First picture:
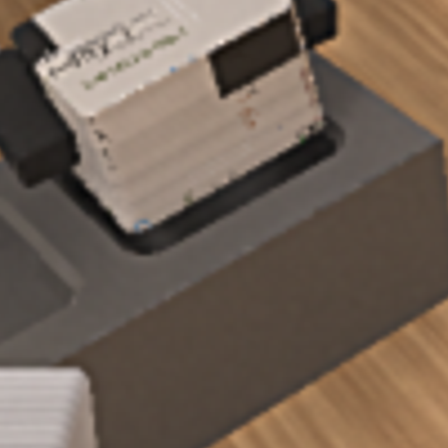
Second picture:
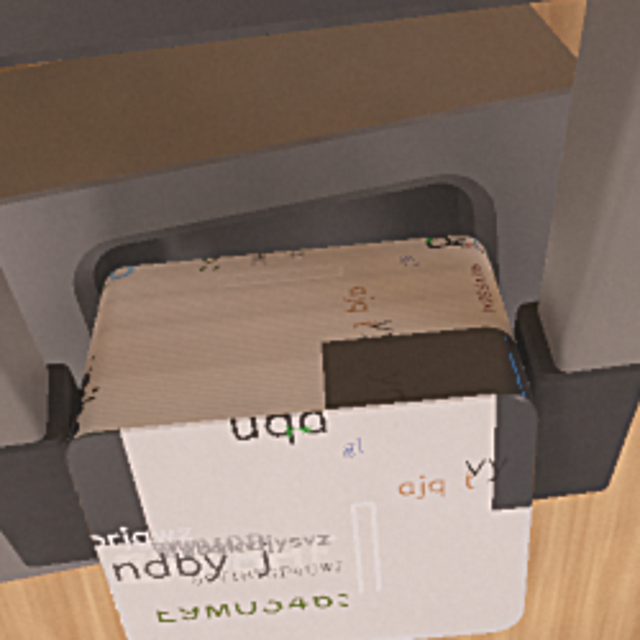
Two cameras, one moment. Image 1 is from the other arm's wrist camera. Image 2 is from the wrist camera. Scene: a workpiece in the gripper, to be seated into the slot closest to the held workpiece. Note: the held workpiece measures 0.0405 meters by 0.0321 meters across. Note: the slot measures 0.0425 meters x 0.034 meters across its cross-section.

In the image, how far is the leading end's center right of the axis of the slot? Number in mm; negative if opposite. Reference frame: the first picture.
-0.2
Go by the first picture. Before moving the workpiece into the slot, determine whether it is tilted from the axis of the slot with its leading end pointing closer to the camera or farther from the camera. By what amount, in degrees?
2° farther
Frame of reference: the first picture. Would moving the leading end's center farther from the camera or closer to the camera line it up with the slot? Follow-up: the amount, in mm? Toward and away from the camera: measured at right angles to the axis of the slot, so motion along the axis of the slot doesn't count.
0.2 mm farther
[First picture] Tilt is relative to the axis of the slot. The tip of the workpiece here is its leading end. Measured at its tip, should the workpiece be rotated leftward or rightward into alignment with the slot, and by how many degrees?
Leftward, 4°
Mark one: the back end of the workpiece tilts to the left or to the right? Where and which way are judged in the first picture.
left
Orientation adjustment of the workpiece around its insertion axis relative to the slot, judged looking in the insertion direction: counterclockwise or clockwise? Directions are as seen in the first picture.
counterclockwise
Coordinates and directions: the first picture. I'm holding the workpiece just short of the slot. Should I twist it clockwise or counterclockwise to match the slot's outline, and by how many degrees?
Counterclockwise, 4 degrees.
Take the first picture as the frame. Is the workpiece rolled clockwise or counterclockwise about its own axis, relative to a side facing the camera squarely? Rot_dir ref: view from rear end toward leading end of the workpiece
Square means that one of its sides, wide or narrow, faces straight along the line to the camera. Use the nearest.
counterclockwise
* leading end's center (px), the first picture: (189, 136)
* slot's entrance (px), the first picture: (194, 152)
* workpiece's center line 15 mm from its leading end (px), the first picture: (166, 70)
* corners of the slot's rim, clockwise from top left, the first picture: (48, 164), (240, 62), (344, 140), (143, 253)
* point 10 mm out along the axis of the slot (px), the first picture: (183, 107)
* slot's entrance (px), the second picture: (305, 350)
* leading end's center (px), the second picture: (306, 372)
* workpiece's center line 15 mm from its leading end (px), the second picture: (311, 461)
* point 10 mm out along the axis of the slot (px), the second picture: (314, 404)
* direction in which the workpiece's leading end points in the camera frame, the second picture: [-0.05, -0.65, 0.76]
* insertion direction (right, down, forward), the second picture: [-0.12, -0.64, 0.76]
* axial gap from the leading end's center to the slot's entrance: 3.9 mm
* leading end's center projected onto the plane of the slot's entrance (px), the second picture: (303, 352)
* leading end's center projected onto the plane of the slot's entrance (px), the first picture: (194, 153)
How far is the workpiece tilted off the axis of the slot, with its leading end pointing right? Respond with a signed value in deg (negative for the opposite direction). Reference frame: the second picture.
4
